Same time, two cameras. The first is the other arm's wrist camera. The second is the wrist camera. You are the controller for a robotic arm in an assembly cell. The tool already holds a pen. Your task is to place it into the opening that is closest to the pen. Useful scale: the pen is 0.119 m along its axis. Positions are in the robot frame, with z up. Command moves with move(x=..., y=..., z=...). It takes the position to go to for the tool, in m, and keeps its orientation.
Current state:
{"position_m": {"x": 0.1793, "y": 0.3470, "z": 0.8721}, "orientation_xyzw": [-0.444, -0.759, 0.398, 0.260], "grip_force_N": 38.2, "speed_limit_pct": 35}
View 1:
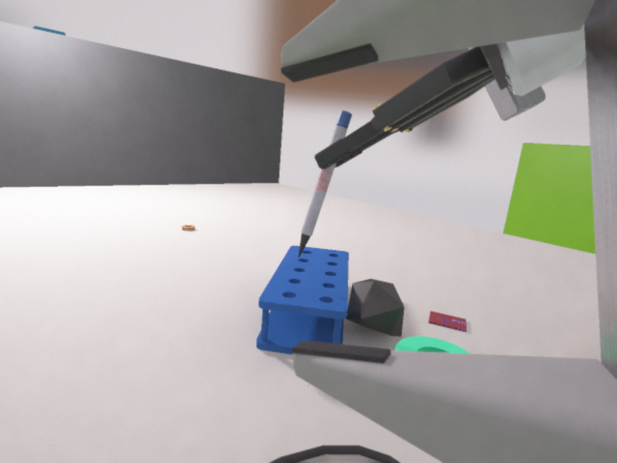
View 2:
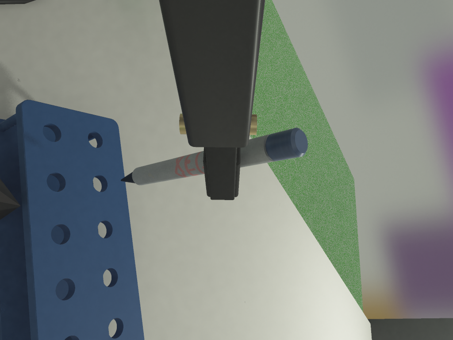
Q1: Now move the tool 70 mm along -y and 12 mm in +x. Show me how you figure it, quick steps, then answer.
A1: Now at {"x": 0.1793, "y": 0.3470, "z": 0.8721}
Move by {"x": 0.0120, "y": -0.0700, "z": 0.0000}
x: 0.1793 + 0.0120 = 0.1913
y: 0.3470 - 0.0700 = 0.2770
z: 0.8721 + 0.0000 = 0.8721
Final answer: move(x=0.1913, y=0.2770, z=0.8721)
